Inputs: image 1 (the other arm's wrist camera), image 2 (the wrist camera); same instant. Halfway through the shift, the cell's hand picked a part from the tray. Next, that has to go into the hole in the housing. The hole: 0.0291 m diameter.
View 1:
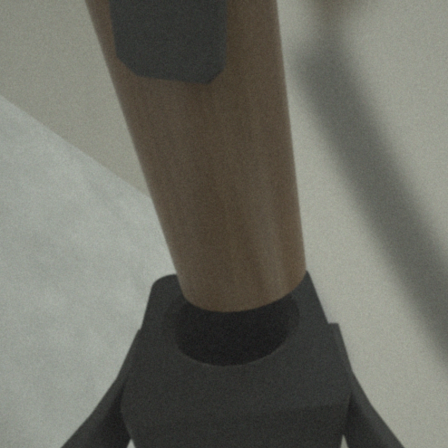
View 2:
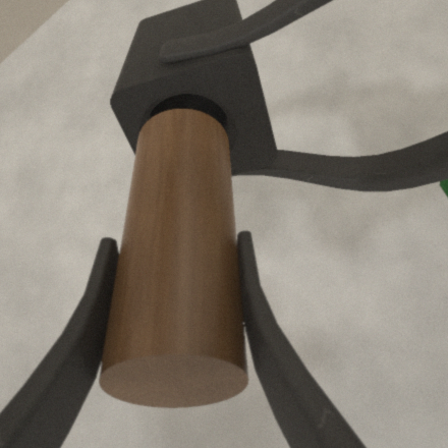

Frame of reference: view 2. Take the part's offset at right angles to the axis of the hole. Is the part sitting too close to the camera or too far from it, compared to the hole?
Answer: Too close
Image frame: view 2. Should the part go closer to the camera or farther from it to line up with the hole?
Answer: Farther
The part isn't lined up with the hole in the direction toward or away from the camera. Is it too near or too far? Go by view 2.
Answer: Too near
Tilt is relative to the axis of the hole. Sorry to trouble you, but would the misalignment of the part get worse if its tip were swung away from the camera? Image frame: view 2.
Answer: No
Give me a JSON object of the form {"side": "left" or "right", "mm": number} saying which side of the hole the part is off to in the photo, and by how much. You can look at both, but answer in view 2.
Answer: {"side": "left", "mm": 1.4}
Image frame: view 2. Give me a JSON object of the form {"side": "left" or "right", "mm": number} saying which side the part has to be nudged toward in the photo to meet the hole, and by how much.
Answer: {"side": "right", "mm": 1.4}
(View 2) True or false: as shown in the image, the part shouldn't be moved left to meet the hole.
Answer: True
